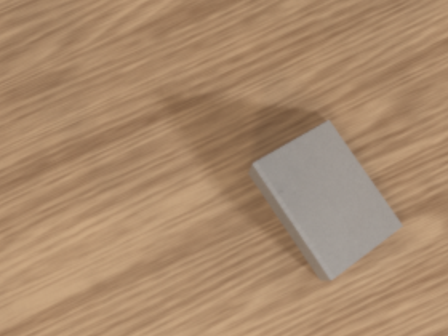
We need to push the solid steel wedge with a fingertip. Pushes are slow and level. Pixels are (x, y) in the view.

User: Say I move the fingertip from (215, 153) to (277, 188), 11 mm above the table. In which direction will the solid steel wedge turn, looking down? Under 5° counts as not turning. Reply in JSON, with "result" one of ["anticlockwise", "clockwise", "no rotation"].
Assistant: {"result": "no rotation"}
